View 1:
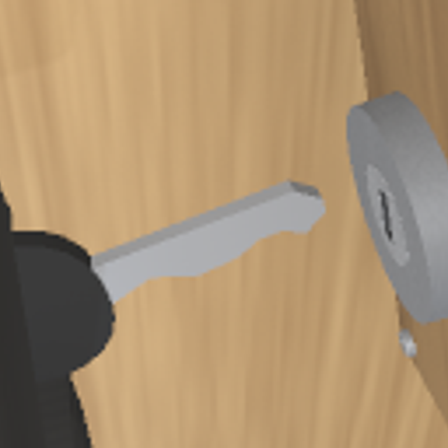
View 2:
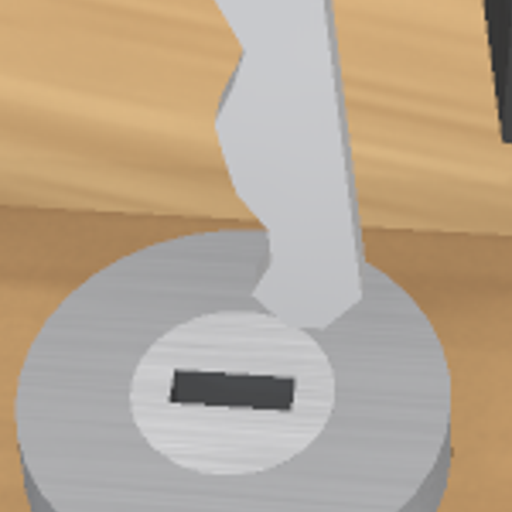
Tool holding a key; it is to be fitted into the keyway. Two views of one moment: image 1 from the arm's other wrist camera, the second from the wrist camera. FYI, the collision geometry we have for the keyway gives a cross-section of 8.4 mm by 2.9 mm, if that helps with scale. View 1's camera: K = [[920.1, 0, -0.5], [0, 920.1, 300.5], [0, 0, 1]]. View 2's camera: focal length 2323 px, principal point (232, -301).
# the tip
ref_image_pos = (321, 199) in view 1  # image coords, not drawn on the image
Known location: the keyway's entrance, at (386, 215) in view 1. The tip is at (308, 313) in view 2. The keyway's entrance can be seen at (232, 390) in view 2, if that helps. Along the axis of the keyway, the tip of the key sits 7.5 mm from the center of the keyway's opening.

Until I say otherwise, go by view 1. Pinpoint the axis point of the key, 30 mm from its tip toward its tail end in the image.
(103, 281)
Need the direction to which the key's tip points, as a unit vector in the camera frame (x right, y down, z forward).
[0.90, -0.35, -0.25]
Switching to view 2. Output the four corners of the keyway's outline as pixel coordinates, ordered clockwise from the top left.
(174, 369), (296, 377), (291, 411), (168, 403)
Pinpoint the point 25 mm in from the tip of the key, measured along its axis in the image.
(265, 25)
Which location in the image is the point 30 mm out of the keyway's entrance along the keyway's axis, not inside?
(207, 58)
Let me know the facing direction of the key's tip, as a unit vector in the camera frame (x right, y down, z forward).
[0.12, 0.84, 0.53]
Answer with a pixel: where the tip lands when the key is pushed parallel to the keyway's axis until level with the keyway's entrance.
(311, 389)
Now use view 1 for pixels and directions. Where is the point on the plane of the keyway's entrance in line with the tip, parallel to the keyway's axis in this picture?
(380, 180)
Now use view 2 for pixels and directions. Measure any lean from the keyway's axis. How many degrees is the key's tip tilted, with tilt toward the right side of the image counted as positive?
4°
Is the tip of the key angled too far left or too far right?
Too far right
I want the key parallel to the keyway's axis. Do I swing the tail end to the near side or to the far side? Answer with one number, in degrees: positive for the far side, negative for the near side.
-1
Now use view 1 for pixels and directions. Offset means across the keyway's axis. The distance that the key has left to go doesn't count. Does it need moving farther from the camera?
Yes.
